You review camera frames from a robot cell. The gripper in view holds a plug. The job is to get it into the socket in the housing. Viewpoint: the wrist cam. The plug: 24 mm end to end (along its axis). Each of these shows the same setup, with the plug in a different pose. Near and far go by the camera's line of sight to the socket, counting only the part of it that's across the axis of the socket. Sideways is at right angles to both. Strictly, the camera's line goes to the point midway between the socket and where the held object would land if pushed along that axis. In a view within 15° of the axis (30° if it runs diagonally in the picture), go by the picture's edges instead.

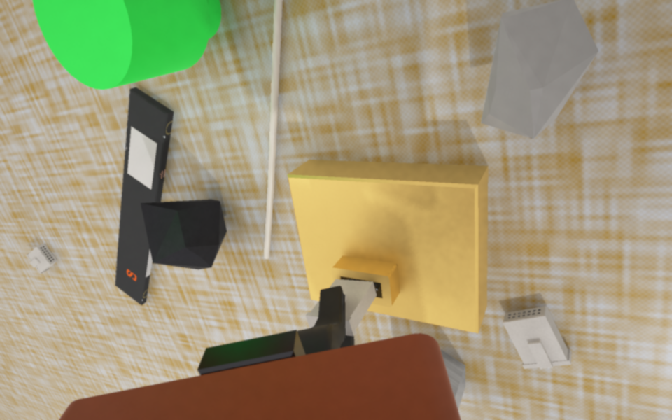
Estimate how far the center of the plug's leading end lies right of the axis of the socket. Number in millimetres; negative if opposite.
-1.7

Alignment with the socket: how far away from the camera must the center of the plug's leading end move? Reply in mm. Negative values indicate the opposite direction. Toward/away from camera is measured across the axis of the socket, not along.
-1.1
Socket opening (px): (361, 287)

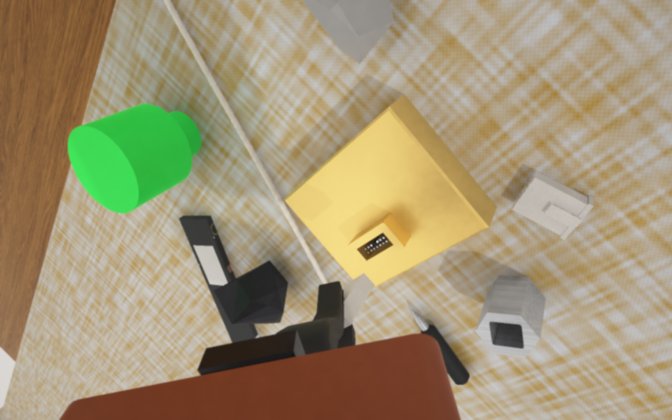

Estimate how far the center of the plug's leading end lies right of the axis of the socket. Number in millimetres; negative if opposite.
3.3

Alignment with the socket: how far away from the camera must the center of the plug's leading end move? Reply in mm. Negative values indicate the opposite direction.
-1.0
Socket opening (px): (374, 247)

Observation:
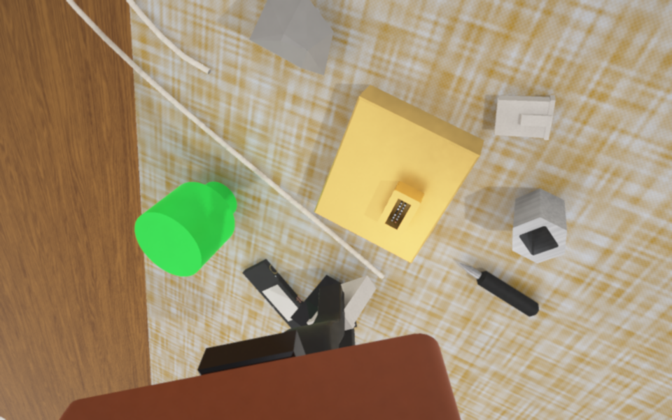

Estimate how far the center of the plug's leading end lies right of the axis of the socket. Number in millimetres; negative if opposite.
-2.8

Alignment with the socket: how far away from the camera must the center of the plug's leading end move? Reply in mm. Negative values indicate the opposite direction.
2.0
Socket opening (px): (397, 214)

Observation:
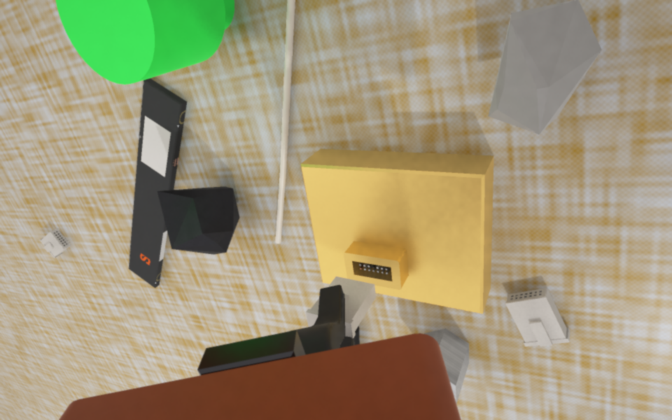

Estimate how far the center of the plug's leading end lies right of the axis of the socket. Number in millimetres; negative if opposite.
-1.9
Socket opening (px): (371, 271)

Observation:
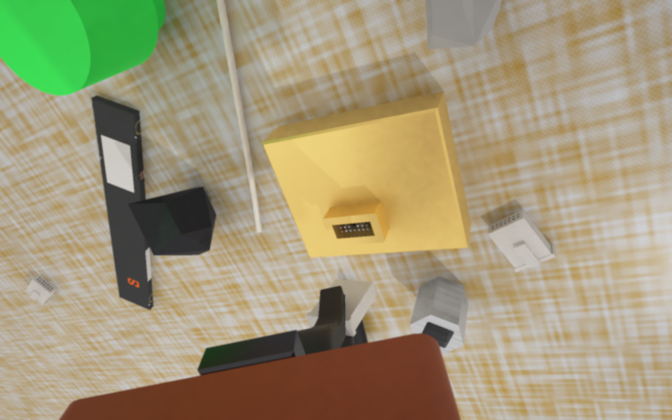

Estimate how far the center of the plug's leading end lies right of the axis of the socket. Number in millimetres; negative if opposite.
10.8

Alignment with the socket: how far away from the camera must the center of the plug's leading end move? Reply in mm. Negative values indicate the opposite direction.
-9.2
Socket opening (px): (353, 230)

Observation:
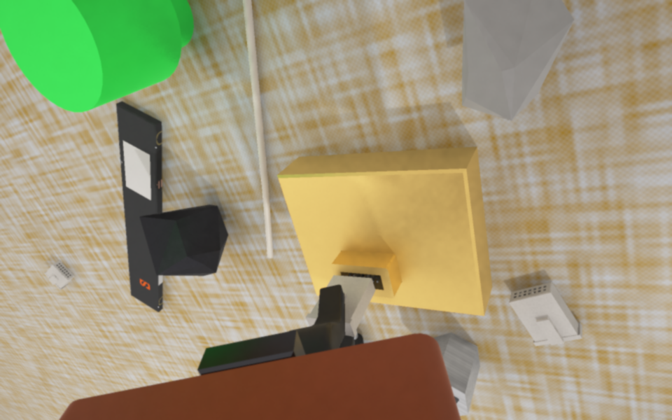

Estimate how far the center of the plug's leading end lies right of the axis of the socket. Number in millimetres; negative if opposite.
-2.1

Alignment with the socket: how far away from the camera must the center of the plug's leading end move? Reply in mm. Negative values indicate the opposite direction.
-1.9
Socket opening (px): (361, 280)

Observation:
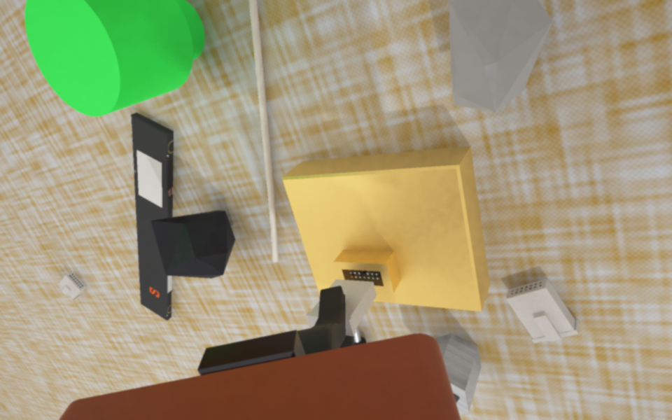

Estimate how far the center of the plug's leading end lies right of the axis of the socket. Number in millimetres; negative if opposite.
0.0

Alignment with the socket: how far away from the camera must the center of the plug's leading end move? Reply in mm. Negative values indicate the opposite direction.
0.0
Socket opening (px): (362, 277)

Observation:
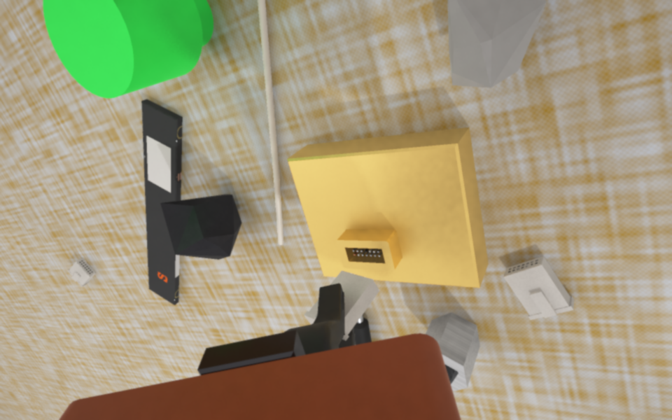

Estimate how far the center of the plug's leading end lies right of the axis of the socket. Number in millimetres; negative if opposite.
4.5

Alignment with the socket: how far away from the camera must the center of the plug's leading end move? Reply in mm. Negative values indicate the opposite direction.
4.2
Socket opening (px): (364, 255)
